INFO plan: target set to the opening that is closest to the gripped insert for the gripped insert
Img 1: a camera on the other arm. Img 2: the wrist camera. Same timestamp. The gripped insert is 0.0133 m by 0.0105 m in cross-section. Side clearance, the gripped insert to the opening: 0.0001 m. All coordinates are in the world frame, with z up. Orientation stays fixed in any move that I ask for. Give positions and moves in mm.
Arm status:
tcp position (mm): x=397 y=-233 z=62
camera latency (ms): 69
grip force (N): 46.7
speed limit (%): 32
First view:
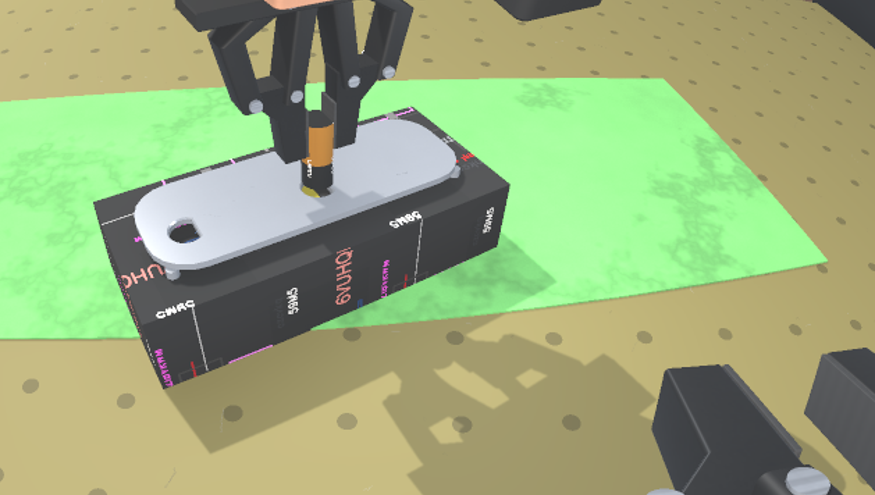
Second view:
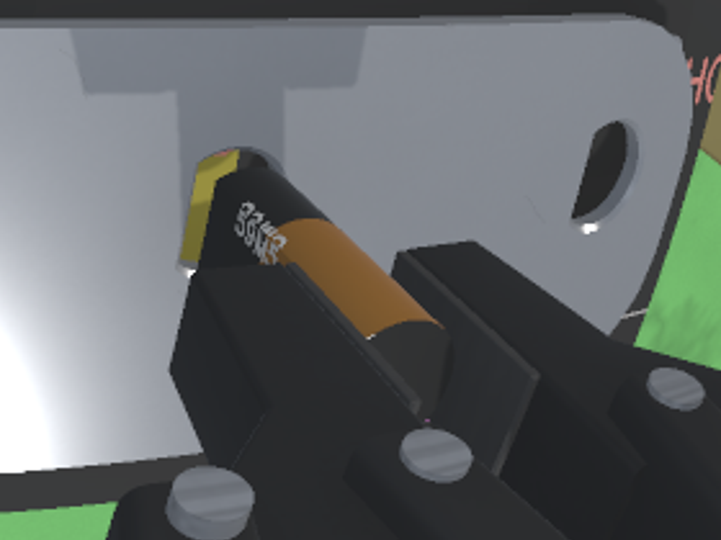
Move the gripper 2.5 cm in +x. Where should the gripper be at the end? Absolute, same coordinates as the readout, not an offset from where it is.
x=422 y=-233 z=62

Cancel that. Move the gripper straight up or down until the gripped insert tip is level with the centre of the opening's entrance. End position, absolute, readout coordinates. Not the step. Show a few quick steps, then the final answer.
Now at x=397 y=-233 z=62
Move by x=0 y=0 z=-3
x: 397 + 0 = 397
y: -233 + 0 = -233
z: 62 - 3 = 59
Answer: x=397 y=-233 z=59
